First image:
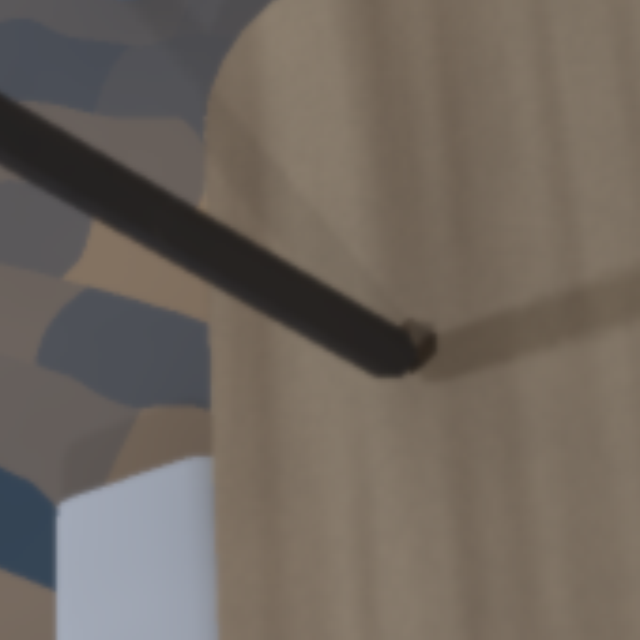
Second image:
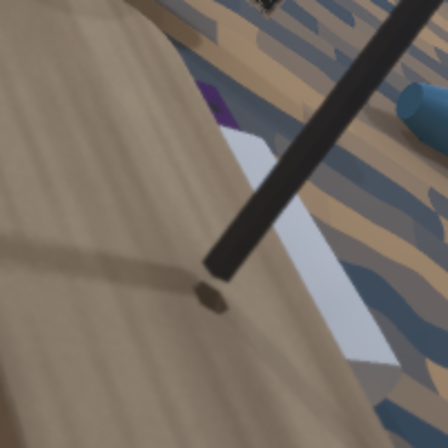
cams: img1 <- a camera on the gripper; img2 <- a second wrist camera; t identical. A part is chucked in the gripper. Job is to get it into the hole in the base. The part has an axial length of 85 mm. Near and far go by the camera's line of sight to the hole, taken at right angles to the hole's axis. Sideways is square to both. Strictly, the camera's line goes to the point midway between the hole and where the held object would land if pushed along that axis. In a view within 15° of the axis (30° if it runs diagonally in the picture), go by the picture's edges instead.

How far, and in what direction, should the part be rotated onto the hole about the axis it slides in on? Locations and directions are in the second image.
14 degrees clockwise
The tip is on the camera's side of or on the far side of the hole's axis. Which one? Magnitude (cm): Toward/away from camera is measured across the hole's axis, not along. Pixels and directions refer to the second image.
0.11 cm to the far side
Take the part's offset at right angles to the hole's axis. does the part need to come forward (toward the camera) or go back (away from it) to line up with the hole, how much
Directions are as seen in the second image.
forward, 1.1 mm
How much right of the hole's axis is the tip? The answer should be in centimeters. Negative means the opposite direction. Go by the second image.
-0.13
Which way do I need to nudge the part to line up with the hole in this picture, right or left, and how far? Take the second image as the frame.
Right, 1.3 mm
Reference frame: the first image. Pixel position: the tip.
(395, 356)
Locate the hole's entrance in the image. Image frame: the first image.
(411, 345)
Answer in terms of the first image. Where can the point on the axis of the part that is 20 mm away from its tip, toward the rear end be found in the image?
(207, 248)
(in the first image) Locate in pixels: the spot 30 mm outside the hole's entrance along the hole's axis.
(118, 162)
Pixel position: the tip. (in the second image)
(216, 270)
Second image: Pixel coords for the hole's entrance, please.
(210, 297)
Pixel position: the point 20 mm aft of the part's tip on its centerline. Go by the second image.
(339, 109)
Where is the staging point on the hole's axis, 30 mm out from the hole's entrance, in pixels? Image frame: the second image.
(407, 63)
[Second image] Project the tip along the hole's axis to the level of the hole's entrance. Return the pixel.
(204, 284)
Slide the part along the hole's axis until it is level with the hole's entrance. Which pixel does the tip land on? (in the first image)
(412, 367)
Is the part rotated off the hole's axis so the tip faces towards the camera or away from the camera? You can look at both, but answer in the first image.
away
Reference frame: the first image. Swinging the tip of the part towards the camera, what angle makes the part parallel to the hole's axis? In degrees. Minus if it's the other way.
2
